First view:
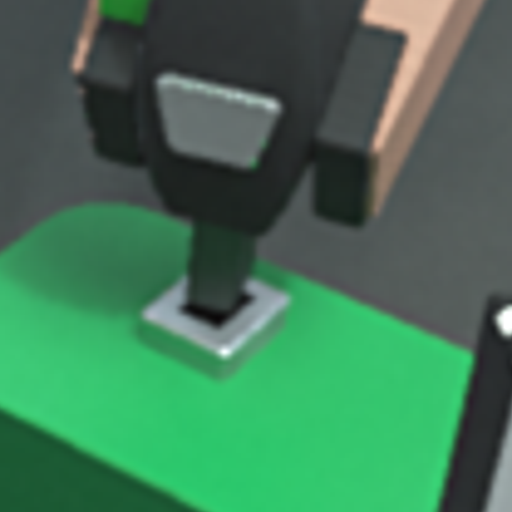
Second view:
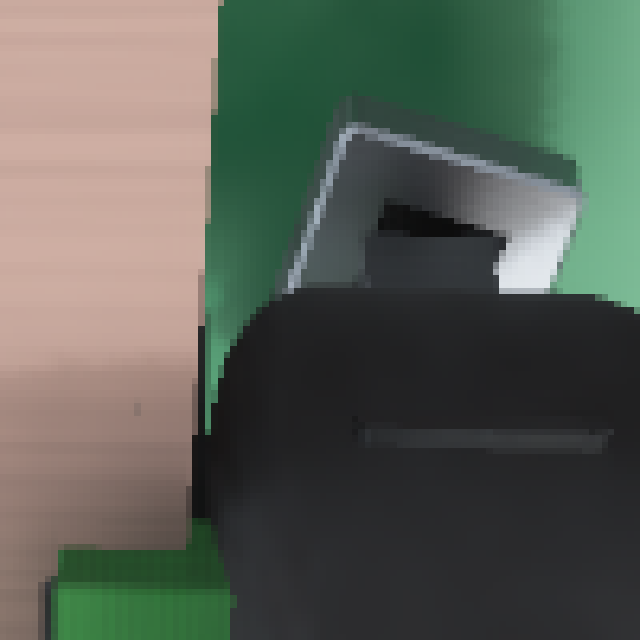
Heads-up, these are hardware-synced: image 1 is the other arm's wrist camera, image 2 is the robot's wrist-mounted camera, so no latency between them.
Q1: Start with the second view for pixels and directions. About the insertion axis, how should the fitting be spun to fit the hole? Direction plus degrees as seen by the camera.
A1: CW 15°
